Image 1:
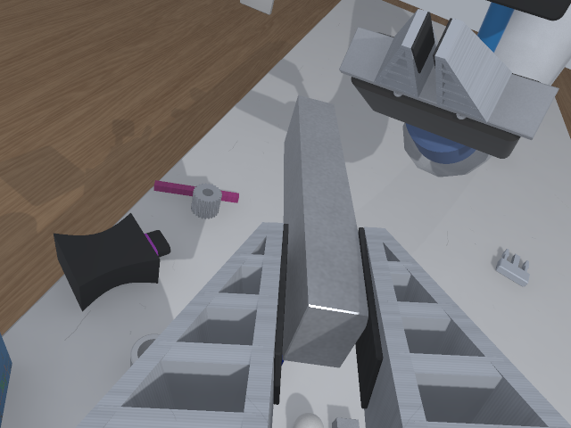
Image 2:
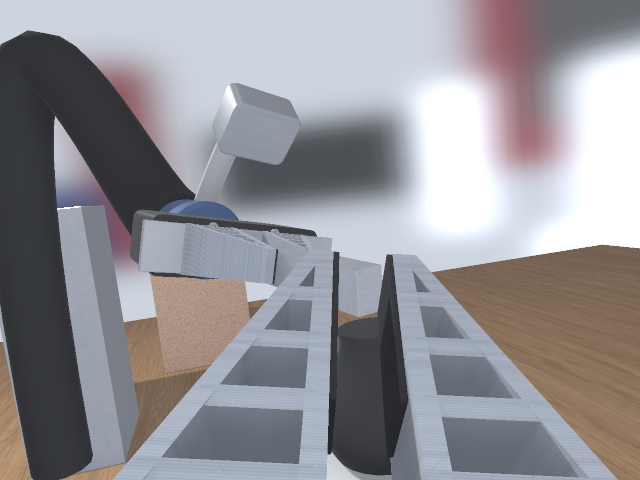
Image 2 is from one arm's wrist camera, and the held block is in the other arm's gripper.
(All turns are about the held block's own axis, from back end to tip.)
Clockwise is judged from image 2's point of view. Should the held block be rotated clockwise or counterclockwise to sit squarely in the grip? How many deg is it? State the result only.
13.0° clockwise
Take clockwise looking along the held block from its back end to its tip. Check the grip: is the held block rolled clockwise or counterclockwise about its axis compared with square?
Clockwise
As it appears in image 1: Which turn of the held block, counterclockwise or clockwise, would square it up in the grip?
Counterclockwise
